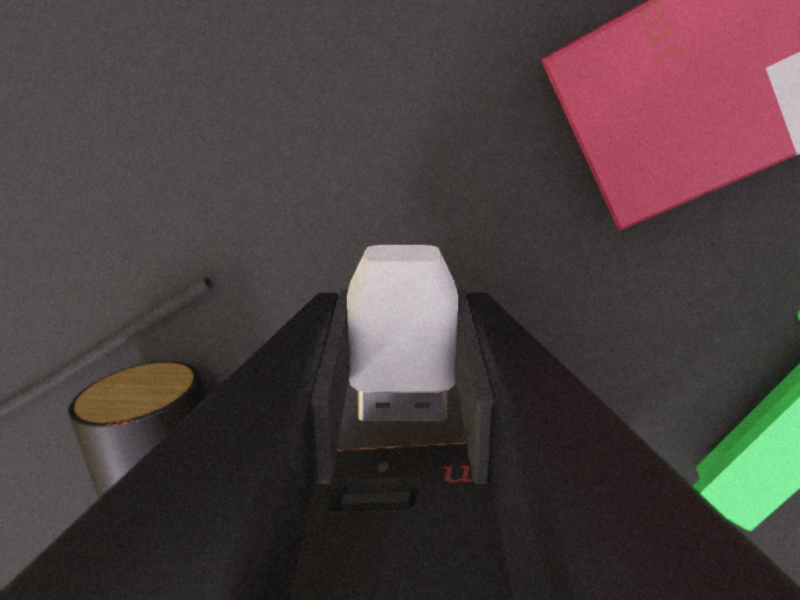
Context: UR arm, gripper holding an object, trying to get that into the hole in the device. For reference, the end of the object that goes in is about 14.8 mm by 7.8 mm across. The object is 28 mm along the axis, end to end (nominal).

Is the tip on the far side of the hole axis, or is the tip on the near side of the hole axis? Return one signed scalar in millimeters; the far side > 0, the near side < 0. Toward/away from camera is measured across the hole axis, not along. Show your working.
Tip at [402, 409], hole at [374, 493]
Gap along the axis ≈ 10.3 mm
Pushed straight in, it lands at [415, 459]
Its miss has a component of 21.4 px to the far side
Scale that way ≈ 3.49 px/mm
Offset = 21.4 / 3.49 = 6.1 mm
Final answer: 6.1
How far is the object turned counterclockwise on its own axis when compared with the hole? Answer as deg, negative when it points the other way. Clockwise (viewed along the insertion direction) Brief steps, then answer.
Across its tip, its midline runs from [359, 409] to [445, 409]
Matched to the hole, that would run from [360, 404] to [445, 414]
So it's rolled about 13° counterclockwise
Final answer: 13
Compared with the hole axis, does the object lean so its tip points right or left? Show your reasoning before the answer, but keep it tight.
Tip at [402, 409]
20 mm back along its center line: [402, 300]
If it were straight, that would be at [375, 302]
The difference has a component of 26.5 px right
At about 6.24 px/mm, that's 26.5 / 6.24 = 4.2 mm
Its tail end leans asin(4.2 / 20) = 12° that way, so its tip points left
Final answer: left
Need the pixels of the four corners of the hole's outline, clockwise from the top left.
[339, 480], [422, 476], [413, 509], [324, 511]
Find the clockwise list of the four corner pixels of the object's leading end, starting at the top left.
[360, 398], [444, 398], [447, 421], [357, 421]
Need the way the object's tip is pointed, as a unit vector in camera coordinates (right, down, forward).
[0.00, 0.93, 0.36]
